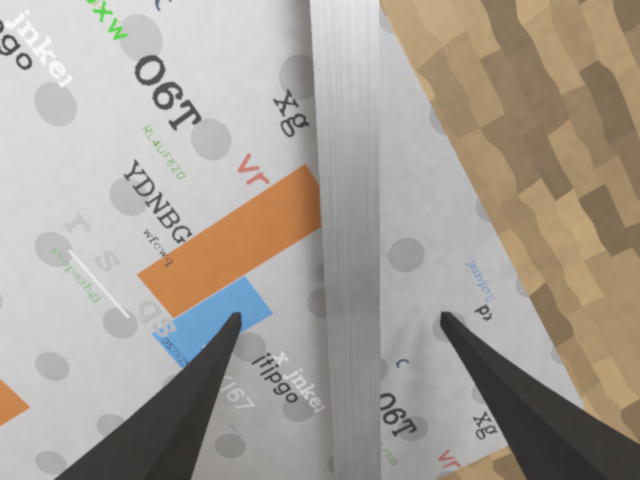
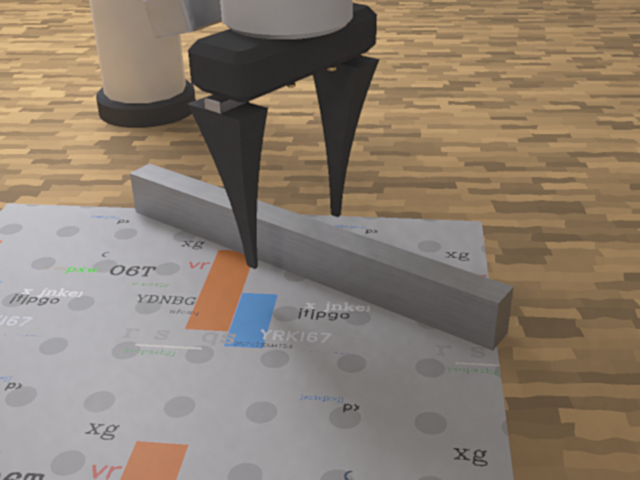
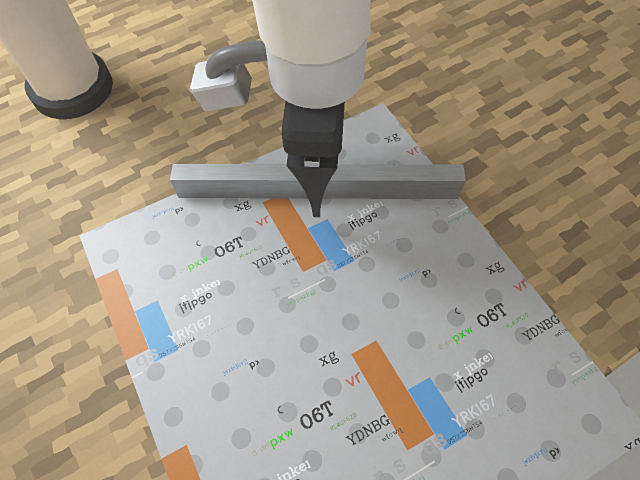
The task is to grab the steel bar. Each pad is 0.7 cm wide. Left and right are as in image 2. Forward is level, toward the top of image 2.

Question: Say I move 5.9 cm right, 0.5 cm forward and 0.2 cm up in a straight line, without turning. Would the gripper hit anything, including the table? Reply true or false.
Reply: true
